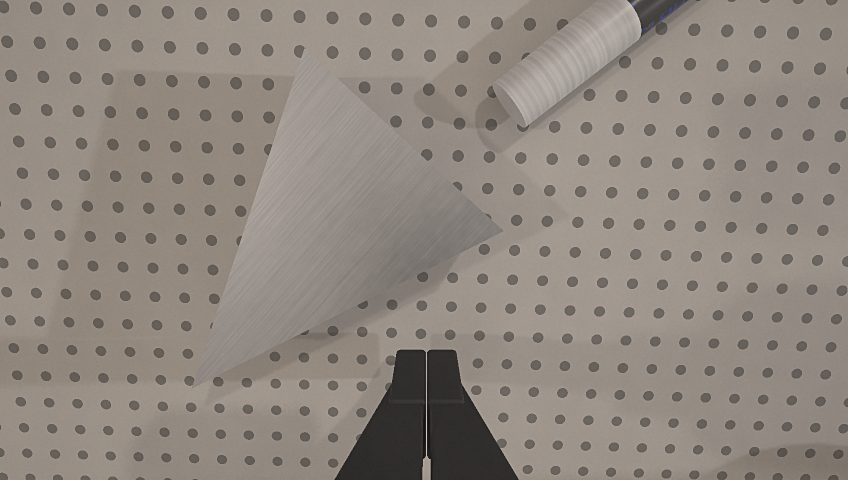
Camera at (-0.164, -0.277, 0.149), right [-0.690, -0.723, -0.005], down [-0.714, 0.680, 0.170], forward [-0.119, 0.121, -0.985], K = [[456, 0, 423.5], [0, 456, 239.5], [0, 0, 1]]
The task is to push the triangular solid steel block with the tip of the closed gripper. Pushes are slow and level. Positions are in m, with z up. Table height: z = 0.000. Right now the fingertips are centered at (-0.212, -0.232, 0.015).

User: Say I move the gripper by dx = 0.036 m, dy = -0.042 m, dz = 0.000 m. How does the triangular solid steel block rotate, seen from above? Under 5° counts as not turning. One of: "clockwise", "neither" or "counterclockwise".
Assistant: counterclockwise

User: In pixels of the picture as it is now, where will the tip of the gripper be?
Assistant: (446, 198)

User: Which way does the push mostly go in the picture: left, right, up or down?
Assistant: up

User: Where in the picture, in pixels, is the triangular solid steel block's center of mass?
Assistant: (344, 220)

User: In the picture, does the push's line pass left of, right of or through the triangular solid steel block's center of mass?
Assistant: Right of it

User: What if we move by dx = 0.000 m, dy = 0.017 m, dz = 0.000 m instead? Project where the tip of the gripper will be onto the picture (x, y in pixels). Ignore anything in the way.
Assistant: (388, 405)

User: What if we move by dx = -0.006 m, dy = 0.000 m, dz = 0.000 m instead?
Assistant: (440, 387)

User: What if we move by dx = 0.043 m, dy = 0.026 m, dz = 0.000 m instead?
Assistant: (270, 333)

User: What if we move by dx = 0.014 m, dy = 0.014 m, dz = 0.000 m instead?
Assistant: (361, 372)
